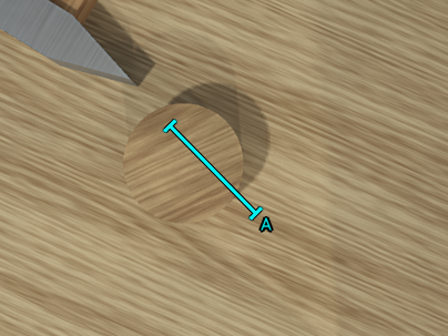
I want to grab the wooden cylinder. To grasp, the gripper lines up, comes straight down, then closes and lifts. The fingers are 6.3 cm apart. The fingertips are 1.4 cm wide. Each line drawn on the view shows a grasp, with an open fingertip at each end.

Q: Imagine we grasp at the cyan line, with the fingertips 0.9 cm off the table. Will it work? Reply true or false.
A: false
